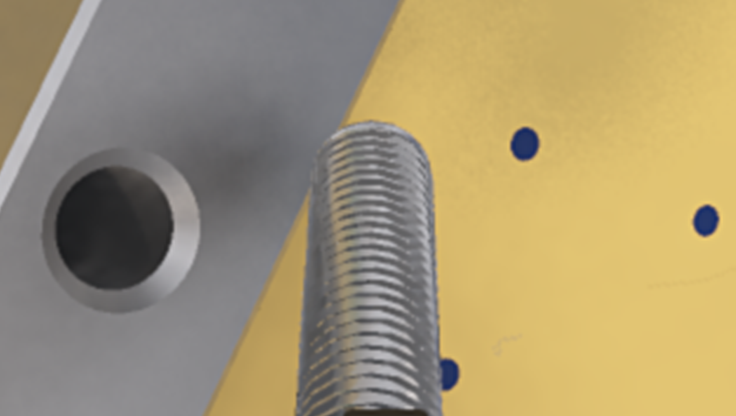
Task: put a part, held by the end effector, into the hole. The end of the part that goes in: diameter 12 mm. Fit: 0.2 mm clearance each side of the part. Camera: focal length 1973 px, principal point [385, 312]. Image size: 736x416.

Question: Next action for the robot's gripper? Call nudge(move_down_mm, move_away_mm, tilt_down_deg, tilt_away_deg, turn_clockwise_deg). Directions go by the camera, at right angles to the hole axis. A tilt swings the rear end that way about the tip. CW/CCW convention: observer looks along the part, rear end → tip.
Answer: nudge(11.6, -19.0, -27, 21, 0)
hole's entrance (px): [122, 230]
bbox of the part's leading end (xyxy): [313, 119, 430, 224]
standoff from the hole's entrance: 12.0 mm
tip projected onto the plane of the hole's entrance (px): [318, 162]
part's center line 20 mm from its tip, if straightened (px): [475, 193]
